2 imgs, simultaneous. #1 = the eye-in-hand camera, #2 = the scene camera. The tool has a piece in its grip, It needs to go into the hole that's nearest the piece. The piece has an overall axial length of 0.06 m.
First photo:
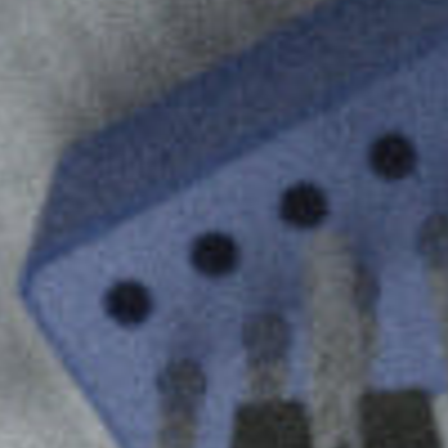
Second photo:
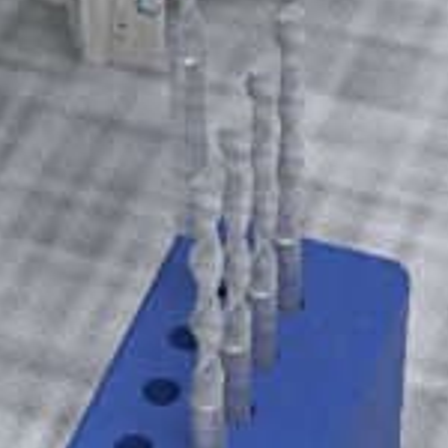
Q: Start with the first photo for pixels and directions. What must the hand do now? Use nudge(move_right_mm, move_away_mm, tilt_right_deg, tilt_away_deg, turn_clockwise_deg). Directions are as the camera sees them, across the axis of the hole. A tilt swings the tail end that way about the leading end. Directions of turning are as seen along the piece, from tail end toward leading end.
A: nudge(-1.8, 1.0, 0, 0, 0)
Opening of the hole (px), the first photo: [303, 206]
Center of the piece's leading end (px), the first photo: [327, 250]
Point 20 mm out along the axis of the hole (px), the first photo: [306, 279]
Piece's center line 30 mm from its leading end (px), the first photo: [335, 383]
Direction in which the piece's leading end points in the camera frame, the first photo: [-0.10, -0.44, 0.89]
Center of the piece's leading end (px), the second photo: [191, 227]
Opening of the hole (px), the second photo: [188, 335]
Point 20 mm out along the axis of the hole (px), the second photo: [185, 214]
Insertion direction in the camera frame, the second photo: [0.04, 0.73, 0.68]
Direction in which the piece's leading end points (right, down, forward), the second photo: [0.04, 0.73, 0.68]
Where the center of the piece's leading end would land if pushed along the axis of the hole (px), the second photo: [193, 323]
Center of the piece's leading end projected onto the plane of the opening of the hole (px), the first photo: [324, 194]
